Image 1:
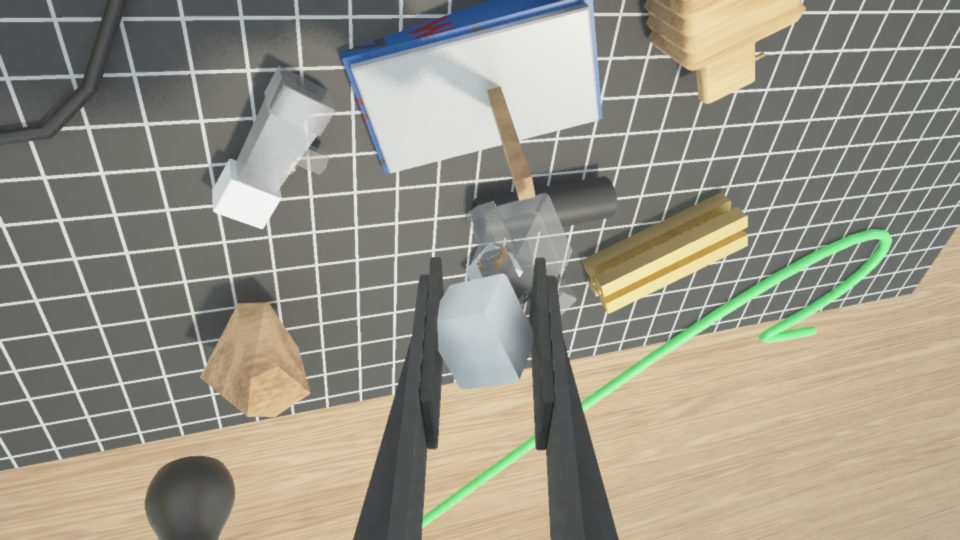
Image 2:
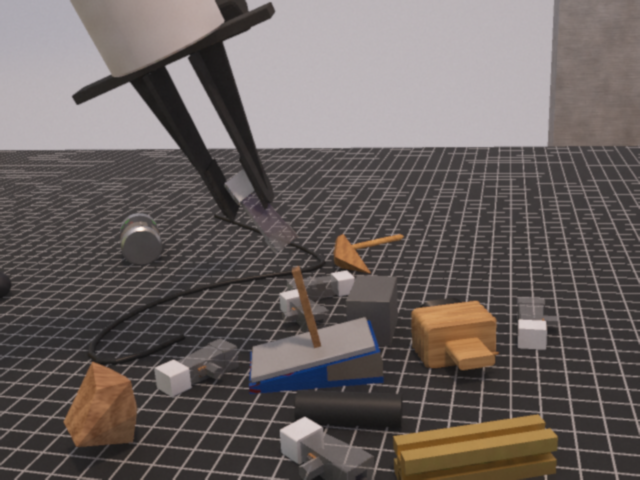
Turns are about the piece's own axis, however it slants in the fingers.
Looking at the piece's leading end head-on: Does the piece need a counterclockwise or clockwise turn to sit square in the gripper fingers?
counterclockwise

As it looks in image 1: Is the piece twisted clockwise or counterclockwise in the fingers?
counterclockwise
